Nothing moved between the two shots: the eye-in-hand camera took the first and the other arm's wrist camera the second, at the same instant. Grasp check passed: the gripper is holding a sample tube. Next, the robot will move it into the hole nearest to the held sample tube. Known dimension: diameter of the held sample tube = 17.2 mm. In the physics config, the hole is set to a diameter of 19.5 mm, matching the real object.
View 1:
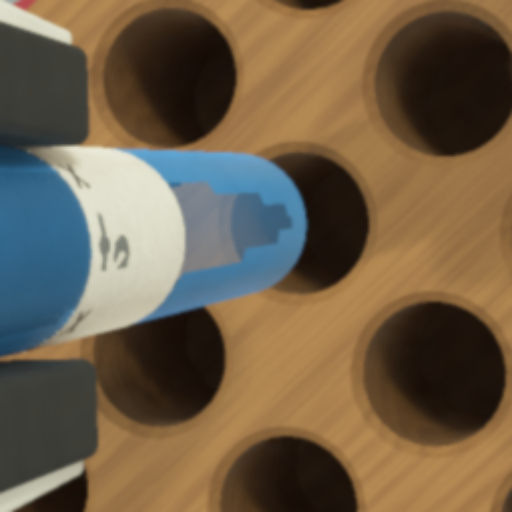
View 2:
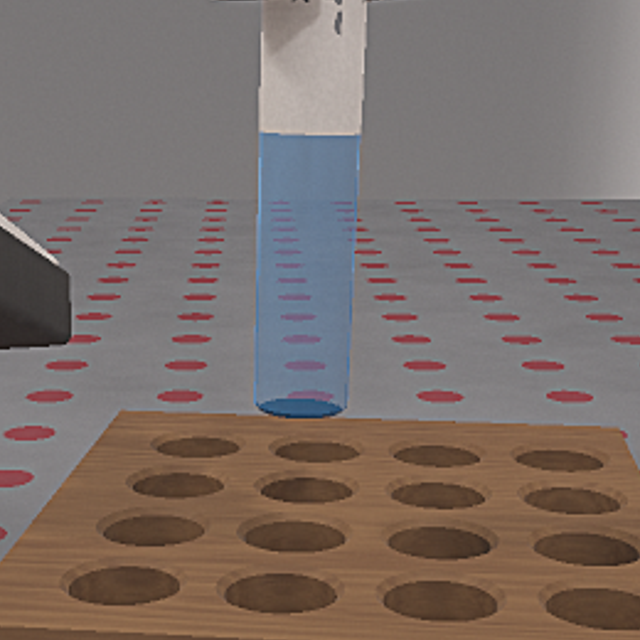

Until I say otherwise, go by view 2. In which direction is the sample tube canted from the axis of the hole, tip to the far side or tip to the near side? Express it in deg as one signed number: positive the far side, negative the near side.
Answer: -1

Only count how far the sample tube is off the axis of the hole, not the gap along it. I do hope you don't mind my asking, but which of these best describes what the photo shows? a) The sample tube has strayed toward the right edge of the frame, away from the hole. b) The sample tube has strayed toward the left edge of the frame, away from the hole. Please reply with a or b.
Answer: a

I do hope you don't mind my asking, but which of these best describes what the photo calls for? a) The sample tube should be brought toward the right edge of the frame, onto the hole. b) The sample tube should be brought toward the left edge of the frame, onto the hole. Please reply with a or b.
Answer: b

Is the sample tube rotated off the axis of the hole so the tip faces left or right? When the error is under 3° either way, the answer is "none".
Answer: none

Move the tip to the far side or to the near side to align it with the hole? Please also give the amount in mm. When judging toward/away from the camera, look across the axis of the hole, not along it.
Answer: 0.6 mm to the far side
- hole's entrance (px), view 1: x=296, y=223
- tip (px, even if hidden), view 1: x=239, y=224
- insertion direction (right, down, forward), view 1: [0.23, -0.01, 0.97]
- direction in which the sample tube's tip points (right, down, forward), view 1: [0.23, -0.04, 0.97]
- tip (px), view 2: x=300, y=408
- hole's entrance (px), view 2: x=294, y=531
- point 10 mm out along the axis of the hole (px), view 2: x=295, y=481
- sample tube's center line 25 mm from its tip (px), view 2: x=305, y=270
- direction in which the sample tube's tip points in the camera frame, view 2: [-0.02, 0.93, 0.36]
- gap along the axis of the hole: 24.4 mm
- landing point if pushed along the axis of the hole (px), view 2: x=298, y=532
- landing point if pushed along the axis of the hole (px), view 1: x=290, y=224

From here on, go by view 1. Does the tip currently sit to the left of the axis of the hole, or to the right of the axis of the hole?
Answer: left

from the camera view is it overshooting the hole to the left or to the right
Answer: to the left
